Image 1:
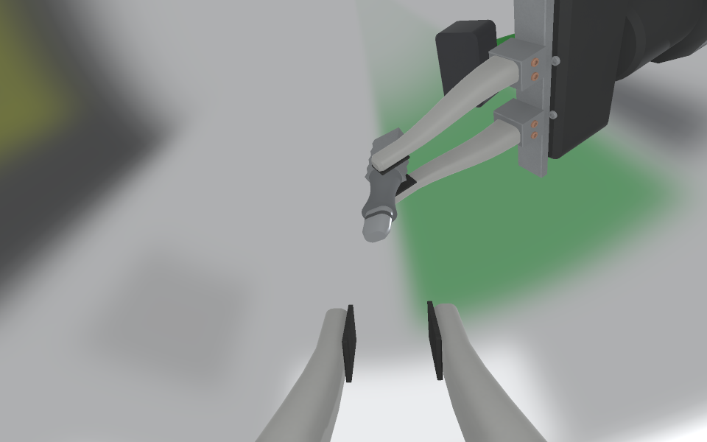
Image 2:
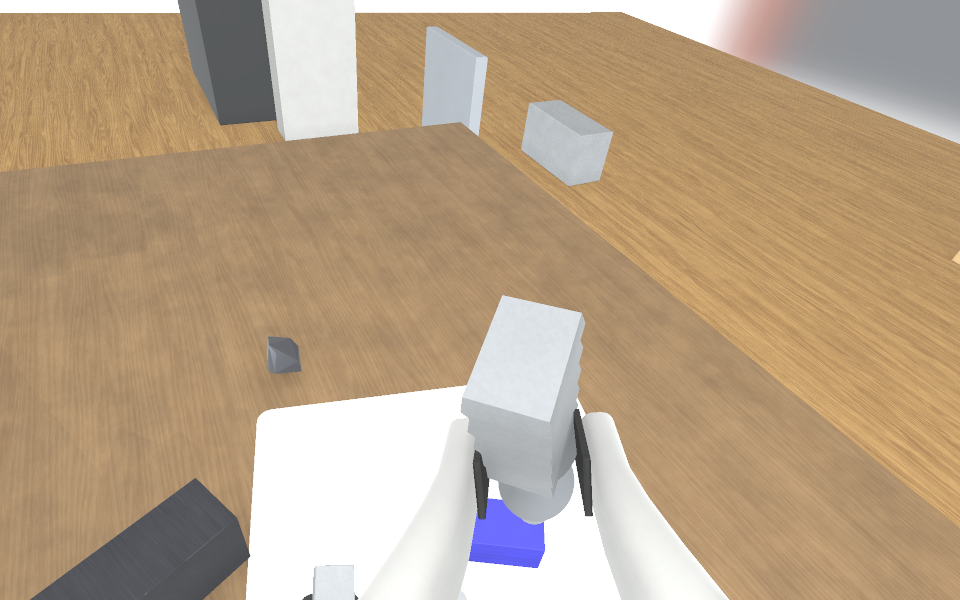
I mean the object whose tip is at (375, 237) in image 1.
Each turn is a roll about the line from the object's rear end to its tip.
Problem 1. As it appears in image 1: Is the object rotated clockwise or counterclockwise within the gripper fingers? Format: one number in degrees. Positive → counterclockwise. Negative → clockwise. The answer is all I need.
20
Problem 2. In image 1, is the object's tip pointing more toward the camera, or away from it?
Toward
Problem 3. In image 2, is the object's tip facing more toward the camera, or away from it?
Away
